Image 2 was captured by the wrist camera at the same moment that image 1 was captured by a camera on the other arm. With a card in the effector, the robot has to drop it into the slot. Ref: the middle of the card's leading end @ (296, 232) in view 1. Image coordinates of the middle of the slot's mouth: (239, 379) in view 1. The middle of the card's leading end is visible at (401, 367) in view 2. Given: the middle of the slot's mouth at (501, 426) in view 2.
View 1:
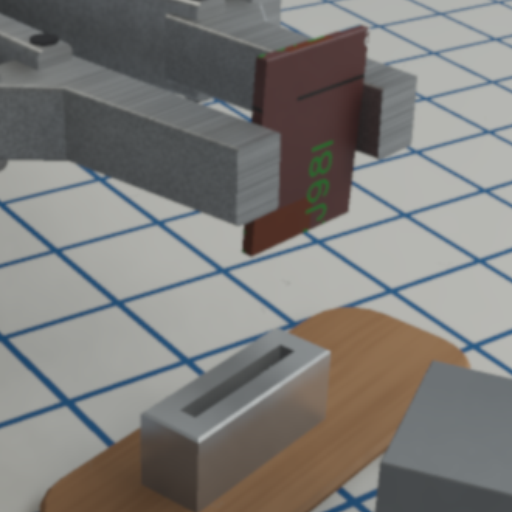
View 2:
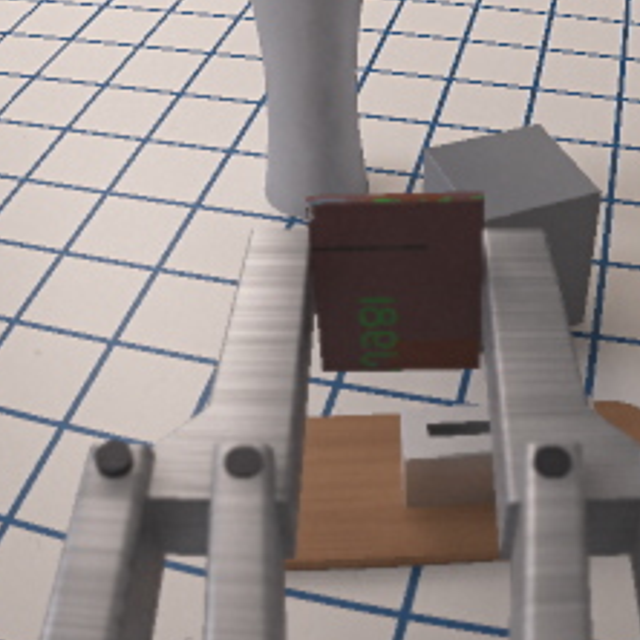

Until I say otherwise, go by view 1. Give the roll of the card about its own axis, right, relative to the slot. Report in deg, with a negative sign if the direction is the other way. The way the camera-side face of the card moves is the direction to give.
-3.4

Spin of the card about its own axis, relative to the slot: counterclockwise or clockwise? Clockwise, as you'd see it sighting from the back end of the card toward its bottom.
Clockwise

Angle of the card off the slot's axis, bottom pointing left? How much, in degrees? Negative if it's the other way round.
1.8

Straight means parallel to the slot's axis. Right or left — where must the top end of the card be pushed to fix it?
It must be pushed to the left.

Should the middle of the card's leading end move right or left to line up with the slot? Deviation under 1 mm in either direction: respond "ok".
Left

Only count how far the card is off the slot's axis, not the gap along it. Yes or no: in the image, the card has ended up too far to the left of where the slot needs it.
No

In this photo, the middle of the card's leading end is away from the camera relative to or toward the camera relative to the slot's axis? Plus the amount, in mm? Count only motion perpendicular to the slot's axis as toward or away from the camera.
15 mm away

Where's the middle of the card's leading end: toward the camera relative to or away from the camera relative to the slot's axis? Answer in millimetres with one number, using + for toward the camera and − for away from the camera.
-15

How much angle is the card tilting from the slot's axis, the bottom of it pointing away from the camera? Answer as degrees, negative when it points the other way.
-0.5
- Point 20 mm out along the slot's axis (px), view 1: (244, 268)
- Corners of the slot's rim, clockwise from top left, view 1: (179, 410), (280, 344), (295, 351), (195, 417)
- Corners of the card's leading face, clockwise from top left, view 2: (323, 363), (478, 360), (479, 370), (322, 373)
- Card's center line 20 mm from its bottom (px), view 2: (397, 266)
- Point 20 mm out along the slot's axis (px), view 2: (509, 341)
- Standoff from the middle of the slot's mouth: 18 mm
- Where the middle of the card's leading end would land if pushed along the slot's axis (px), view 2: (400, 444)
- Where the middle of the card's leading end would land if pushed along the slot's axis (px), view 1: (290, 330)
